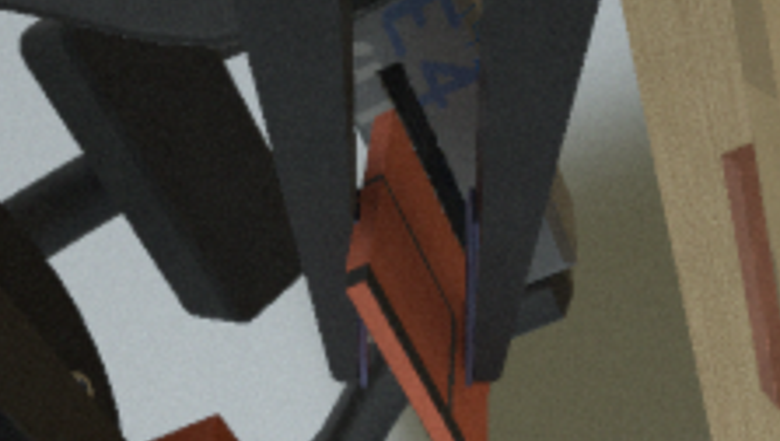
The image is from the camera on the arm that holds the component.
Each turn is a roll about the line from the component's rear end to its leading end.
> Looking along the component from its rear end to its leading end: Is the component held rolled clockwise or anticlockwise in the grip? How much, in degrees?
anticlockwise, 26°

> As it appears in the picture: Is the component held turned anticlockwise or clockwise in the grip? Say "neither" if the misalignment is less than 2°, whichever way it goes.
anticlockwise

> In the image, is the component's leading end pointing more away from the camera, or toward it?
away

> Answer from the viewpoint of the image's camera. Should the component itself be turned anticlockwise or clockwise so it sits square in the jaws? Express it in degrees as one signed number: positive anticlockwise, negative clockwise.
-26
